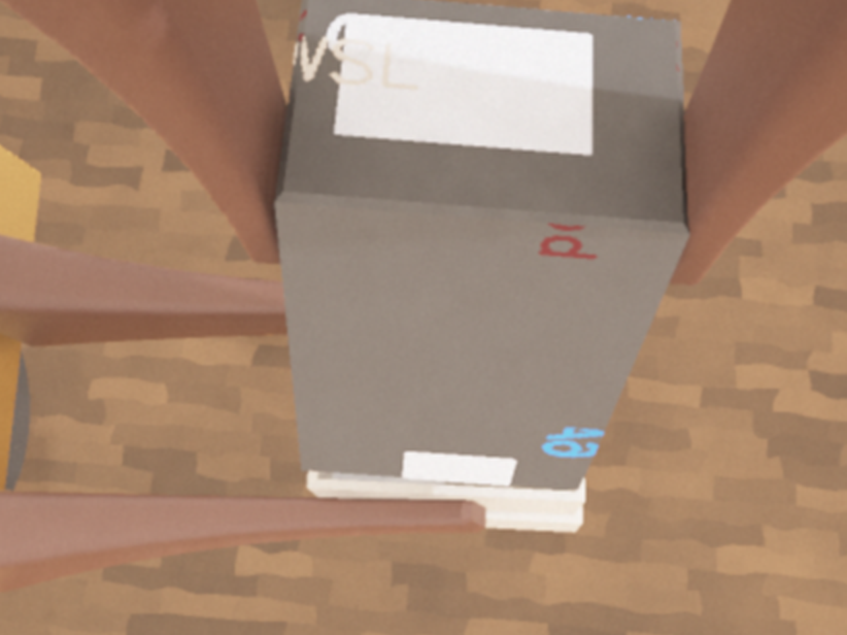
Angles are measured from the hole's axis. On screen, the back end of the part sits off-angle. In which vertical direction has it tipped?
Up
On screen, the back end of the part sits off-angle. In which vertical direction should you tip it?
Down
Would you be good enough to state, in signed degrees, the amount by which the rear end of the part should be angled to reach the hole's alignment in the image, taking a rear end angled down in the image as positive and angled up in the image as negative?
+14°
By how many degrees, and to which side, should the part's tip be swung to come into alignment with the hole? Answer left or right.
5 degrees, right
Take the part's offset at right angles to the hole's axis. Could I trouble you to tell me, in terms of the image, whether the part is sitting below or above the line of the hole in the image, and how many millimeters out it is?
Below, 4 mm
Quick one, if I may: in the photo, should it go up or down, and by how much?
Up, 4 mm
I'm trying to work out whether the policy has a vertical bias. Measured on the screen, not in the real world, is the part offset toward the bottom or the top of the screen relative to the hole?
Bottom
